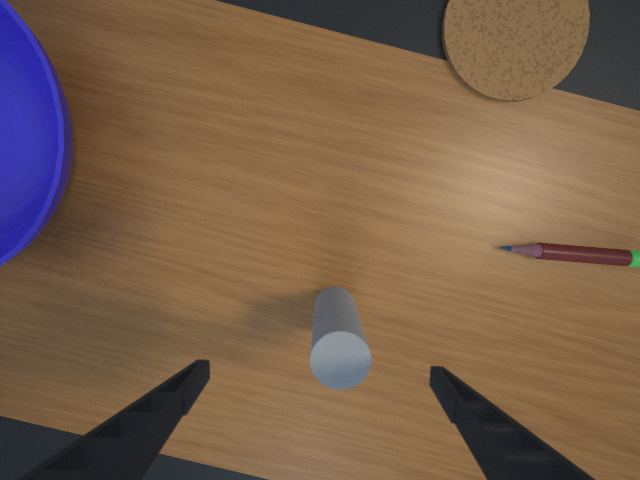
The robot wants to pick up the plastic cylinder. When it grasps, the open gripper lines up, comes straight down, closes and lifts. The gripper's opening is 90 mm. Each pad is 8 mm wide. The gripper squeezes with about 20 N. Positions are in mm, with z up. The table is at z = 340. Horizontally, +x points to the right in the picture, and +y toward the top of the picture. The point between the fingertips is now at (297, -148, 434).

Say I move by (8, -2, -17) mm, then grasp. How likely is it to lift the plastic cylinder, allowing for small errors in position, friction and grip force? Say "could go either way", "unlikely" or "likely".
likely
